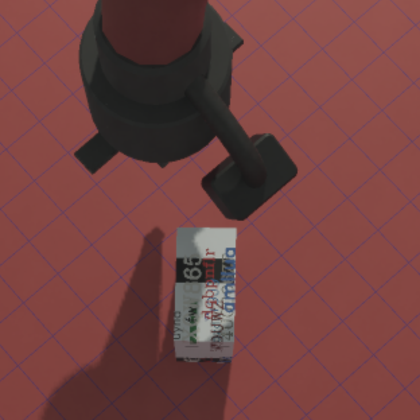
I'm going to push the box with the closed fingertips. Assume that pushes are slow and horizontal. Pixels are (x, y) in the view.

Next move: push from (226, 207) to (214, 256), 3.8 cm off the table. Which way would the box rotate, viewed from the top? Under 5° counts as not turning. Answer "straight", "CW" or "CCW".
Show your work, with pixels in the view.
In the view, it goes mostly down.
The center of mass is at (205, 297).
The push's line passes through the center of mass.
Pushing down, through the center of mass, slides it with almost no turn.
Answer: straight
